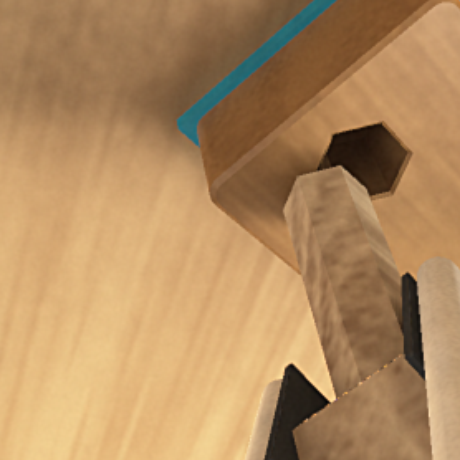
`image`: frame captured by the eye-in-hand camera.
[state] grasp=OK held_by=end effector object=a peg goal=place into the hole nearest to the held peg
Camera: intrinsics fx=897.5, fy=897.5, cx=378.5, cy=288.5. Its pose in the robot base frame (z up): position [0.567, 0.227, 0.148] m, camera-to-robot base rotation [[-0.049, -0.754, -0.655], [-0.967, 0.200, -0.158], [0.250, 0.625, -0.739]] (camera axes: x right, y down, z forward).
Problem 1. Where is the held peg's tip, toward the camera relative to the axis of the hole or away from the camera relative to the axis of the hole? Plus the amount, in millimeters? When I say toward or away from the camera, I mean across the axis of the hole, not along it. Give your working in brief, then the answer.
Tip at (324, 199), hole at (363, 165)
Gap along the axis ≈ 1.7 mm
Pushed straight in, it lands at (322, 194)
Its miss has a component of 10.9 px away from the camera
Scale that way ≈ 4.97 px/mm
Offset = 10.9 / 4.97 = 2.2 mm
So: away, 2.2 mm
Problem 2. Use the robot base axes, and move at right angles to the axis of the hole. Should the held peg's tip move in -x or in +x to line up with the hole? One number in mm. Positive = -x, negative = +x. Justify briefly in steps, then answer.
Move right ≈ 8.1 mm, along [0.25, -0.97, 0.00]
Move away from the camera ≈ -2.2 mm, along [-0.97, -0.25, 0.00]
x: 8.1 × 0.25 + -2.2 × -0.97 = 4.2 mm
So: -4.2
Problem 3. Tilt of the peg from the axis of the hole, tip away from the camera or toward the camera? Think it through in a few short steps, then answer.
Tip at (324, 199)
50 mm back along its center line: (407, 444)
If it were straight, that would be at (407, 421)
The difference has a component of 22.2 px away from the camera
At about 5.01 px/mm, that's 22.2 / 5.01 = 4.4 mm
Its tail end leans asin(4.4 / 50) = 5° that way, so its tip points toward the camera
So: toward
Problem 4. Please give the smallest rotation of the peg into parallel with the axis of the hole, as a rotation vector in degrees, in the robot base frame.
[0, 5, 0]
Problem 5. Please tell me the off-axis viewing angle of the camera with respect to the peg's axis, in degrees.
41 degrees
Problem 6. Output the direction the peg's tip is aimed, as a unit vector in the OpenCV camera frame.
[-0.25, -0.69, 0.68]
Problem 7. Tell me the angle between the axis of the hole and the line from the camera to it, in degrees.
35 degrees
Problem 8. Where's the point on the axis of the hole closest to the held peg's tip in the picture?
(366, 170)
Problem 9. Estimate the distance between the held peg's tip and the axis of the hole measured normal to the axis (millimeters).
8.4 mm
